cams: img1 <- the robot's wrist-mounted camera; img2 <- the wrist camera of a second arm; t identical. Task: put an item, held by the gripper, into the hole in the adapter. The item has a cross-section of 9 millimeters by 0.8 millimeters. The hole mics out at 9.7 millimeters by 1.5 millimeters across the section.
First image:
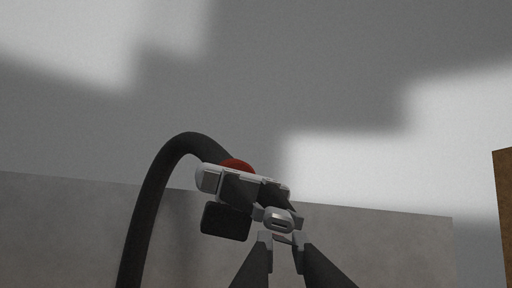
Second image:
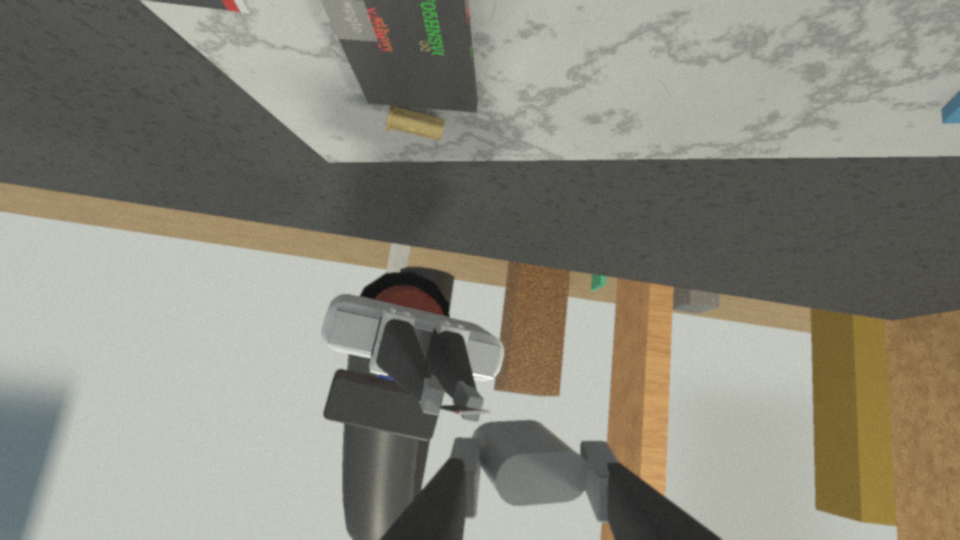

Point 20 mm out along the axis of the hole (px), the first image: [281, 233]
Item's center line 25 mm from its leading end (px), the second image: [459, 409]
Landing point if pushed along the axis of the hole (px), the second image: [494, 433]

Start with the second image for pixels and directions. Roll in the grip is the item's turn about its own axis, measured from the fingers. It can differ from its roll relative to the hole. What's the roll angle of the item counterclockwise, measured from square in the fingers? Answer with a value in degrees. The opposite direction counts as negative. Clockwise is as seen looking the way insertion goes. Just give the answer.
-13.6
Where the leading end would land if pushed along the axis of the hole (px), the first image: [272, 225]
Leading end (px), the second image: [476, 412]
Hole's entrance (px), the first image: [279, 225]
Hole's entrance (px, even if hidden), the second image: [509, 436]

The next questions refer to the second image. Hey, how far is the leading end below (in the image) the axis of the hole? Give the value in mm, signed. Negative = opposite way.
-1.1
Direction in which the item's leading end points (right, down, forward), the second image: [0.23, -0.20, -0.95]

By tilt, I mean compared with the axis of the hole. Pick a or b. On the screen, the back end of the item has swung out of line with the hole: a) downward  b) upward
a
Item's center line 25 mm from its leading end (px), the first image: [278, 237]
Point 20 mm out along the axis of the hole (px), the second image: [490, 416]
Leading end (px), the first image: [274, 233]

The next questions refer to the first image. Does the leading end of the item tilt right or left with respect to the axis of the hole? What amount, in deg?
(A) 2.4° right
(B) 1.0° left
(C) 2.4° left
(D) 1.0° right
C
